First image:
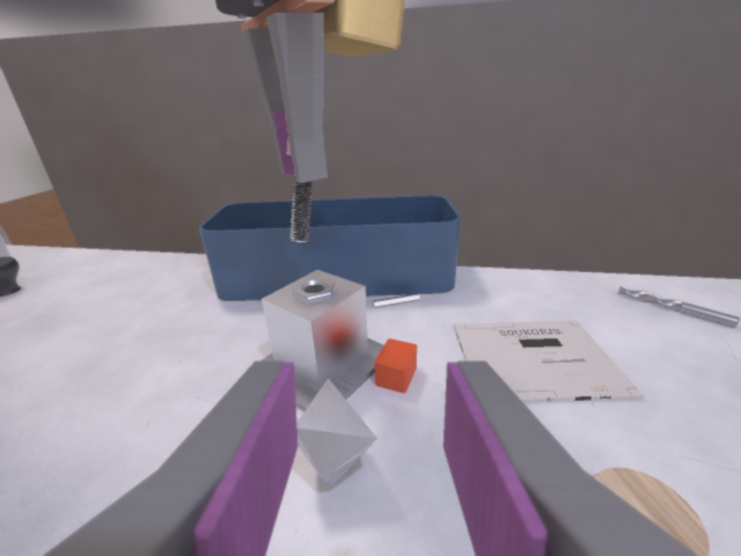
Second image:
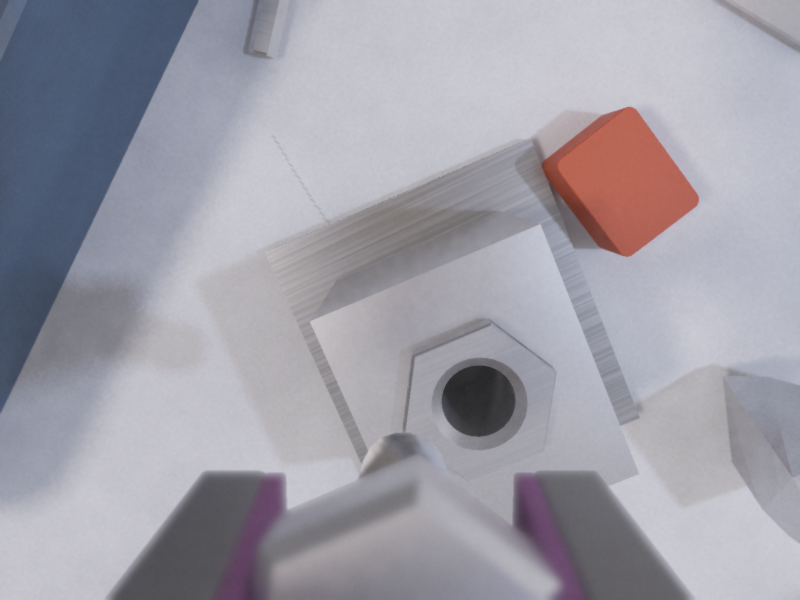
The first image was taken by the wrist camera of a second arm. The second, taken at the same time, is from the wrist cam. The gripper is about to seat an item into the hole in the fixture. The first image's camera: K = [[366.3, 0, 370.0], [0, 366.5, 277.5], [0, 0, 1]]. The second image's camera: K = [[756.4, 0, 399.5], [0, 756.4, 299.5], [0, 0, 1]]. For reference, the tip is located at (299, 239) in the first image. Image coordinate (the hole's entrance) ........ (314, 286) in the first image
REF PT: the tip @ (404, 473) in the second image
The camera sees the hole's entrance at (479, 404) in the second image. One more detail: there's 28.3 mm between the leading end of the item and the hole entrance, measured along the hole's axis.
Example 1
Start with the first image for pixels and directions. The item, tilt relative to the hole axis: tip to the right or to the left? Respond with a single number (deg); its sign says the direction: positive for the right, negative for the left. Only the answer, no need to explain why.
-11

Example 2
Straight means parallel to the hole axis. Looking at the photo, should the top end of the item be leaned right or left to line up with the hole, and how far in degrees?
Left, 11°

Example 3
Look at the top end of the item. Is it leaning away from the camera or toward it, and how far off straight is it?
Away from the camera, 4 degrees

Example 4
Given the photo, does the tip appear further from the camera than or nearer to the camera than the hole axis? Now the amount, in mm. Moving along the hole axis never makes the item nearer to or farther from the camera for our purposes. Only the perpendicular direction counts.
12.4 mm further

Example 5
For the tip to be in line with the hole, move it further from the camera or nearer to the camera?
nearer
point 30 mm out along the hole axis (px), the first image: (308, 243)
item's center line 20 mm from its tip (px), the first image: (301, 208)
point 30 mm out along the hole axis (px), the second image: (501, 468)
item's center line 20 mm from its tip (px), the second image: (403, 506)
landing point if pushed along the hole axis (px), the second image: (403, 412)
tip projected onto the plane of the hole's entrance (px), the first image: (304, 279)

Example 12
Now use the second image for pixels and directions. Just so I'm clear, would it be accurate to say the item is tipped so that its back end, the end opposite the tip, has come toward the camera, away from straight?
Yes

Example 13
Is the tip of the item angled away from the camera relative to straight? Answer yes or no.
yes
